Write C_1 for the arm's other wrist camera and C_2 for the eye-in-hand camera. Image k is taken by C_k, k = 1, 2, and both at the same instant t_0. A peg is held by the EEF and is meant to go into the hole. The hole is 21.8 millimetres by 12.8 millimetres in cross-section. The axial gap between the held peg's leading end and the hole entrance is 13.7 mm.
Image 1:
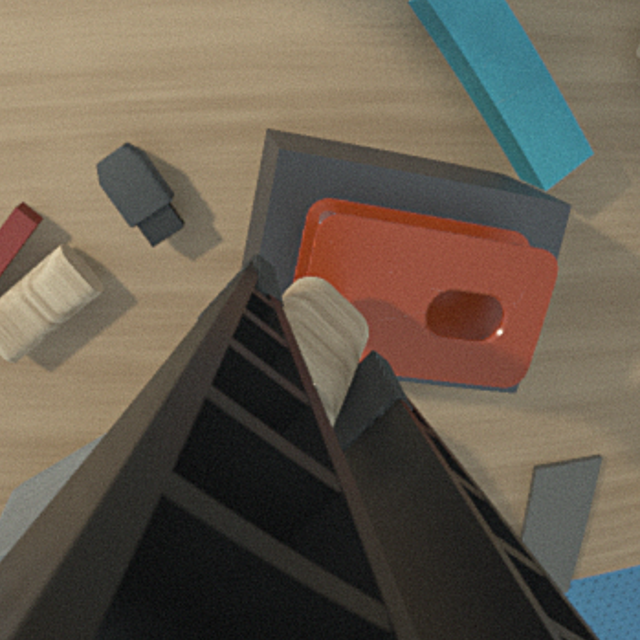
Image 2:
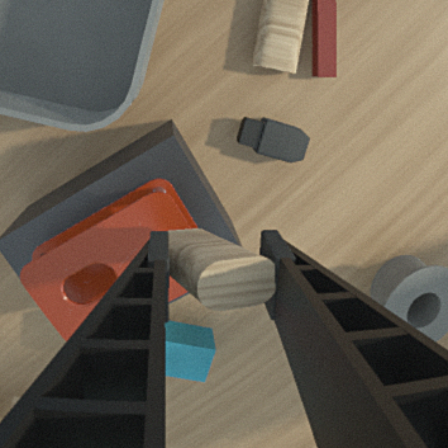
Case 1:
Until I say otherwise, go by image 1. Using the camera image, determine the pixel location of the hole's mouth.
(467, 317)
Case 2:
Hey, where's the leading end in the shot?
(326, 317)
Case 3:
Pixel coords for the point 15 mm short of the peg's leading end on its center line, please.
(313, 339)
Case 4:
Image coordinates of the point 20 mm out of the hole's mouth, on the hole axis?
(494, 348)
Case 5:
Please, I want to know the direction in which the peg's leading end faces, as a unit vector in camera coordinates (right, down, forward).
[0.32, -0.17, 0.93]
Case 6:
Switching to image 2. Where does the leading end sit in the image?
(182, 248)
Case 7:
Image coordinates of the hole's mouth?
(89, 285)
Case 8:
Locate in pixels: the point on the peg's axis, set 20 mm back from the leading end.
(204, 262)
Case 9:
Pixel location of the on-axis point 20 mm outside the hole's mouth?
(80, 312)
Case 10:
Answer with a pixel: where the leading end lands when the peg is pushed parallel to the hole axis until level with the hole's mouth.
(181, 233)
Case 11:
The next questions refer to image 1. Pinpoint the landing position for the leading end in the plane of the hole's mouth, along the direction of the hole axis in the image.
(318, 297)
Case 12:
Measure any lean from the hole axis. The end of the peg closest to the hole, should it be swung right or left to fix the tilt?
It should be swung left.
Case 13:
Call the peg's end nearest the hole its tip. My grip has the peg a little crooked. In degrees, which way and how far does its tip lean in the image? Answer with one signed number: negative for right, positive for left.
-19°
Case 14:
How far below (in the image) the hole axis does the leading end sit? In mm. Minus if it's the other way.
-6
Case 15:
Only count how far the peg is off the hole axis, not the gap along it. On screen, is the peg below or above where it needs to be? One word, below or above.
above
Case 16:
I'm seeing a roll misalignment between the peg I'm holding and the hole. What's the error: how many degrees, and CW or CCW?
31° CW
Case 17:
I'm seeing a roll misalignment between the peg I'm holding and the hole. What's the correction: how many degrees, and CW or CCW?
31° CCW
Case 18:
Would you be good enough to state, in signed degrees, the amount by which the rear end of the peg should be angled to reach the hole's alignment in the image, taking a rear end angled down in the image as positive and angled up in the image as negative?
+3°
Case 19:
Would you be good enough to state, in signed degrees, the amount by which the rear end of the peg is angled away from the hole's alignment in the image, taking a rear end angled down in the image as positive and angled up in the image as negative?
-3°
